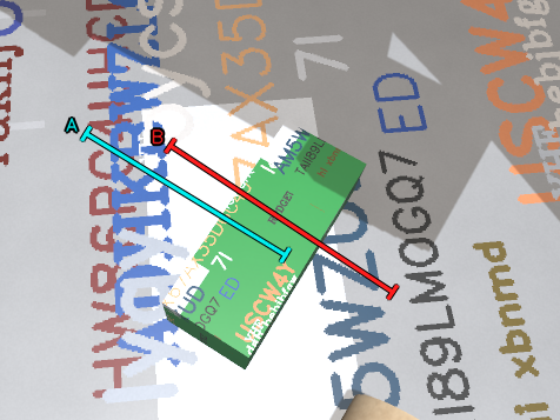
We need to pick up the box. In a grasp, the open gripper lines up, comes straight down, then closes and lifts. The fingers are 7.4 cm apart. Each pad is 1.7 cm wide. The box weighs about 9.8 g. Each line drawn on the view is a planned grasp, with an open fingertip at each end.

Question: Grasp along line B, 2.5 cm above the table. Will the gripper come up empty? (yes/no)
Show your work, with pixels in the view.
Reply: Open fingertips: [170, 145] and [392, 292]
Way in: clear.
Between the pads: nothing. They close 0.4 cm short of it.
Answer: yes
